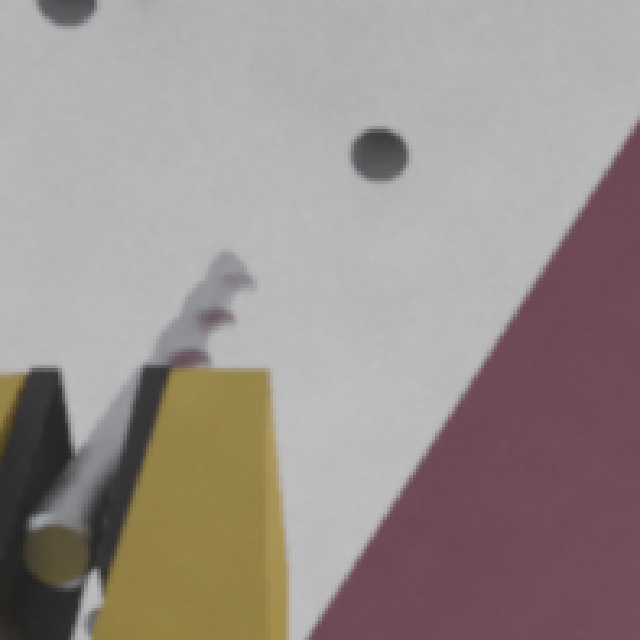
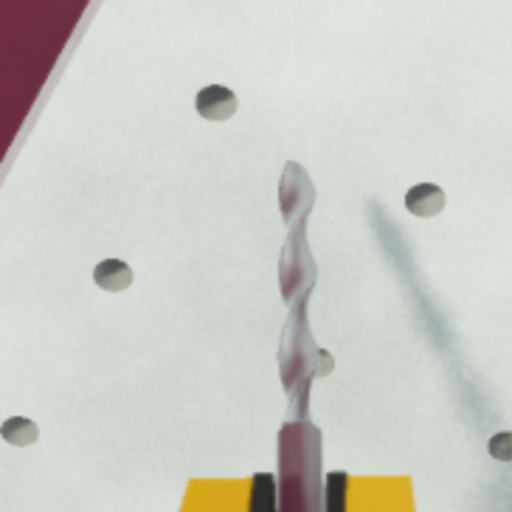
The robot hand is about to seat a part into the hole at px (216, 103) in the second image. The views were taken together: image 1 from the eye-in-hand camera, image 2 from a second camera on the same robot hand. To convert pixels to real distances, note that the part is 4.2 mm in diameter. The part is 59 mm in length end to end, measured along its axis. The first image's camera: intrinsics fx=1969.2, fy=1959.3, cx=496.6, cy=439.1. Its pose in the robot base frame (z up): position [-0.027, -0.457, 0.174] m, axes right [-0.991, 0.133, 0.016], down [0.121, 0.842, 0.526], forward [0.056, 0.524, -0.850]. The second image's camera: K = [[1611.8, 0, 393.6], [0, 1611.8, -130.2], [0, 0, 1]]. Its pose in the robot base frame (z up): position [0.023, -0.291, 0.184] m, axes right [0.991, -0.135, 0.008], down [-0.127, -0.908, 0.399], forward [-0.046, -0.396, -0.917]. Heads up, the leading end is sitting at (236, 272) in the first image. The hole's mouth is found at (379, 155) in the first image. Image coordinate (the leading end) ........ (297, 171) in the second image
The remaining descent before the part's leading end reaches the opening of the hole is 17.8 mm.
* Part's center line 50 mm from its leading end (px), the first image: (96, 491)
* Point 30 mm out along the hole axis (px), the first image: (365, 320)
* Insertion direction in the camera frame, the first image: [-0.02, -0.53, 0.85]
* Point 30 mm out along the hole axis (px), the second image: (189, 258)
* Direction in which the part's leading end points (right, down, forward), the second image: [-0.05, -0.59, 0.80]
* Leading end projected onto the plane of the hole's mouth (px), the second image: (304, 87)
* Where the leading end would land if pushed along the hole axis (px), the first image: (256, 179)
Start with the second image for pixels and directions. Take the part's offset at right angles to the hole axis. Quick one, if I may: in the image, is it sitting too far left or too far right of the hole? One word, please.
right
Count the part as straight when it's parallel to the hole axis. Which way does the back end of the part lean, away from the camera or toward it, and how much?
Away from the camera, 13 degrees.
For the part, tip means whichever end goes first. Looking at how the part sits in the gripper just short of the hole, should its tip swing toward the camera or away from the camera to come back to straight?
Its tip should swing 13° away from the camera.
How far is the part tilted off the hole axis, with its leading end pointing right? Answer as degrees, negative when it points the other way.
-4
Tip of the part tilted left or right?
Left
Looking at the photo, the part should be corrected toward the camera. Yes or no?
No
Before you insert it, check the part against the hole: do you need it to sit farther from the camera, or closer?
Farther
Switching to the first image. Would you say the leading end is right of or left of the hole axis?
Left
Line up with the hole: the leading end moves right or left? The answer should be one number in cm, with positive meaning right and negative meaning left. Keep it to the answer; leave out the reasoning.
1.01
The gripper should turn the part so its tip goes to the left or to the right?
So the tip goes to the left.
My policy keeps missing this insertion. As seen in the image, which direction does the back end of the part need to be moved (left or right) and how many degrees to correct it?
Right, 5 degrees
